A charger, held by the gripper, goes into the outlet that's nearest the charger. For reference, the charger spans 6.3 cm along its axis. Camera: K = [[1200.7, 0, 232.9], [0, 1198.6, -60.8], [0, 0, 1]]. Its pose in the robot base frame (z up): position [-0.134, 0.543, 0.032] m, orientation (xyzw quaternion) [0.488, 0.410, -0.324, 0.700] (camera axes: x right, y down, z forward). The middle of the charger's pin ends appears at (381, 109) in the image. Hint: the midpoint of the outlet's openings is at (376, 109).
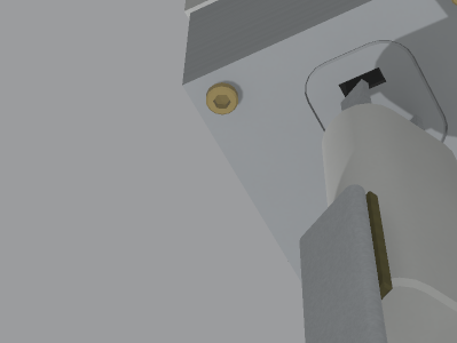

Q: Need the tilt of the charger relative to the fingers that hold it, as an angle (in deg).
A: 0°
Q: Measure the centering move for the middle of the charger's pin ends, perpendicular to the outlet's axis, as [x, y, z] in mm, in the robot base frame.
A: [-0.2, 0.0, 0.8]
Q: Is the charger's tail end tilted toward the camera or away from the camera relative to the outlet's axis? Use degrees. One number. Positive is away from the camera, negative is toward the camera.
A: 0
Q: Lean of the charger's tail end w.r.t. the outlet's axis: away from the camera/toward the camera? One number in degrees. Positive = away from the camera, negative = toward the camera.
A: 0
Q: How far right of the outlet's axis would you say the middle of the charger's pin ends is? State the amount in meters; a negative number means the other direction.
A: 0.001
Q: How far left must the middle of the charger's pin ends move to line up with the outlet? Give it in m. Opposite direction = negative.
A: 0.001
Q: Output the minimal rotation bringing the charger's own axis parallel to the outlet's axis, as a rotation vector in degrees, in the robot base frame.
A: [0, 0, 0]
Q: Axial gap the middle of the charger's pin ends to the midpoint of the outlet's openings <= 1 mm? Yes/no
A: yes
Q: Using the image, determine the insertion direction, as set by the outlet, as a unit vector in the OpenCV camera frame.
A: [0.02, -0.38, 0.92]
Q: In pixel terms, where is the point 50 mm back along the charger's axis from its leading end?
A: (414, 283)
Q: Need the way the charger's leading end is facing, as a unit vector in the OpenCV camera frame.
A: [0.02, -0.38, 0.92]
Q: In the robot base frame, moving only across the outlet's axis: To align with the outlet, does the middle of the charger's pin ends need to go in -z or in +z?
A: +z
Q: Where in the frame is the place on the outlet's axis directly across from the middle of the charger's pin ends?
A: (376, 110)
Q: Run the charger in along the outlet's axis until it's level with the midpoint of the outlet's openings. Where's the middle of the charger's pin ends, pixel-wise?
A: (381, 109)
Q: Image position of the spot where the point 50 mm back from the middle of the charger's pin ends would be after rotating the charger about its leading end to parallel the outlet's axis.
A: (414, 283)
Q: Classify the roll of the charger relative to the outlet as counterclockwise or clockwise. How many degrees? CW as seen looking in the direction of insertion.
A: counterclockwise, 27°
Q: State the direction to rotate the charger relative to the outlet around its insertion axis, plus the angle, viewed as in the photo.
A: clockwise, 27°
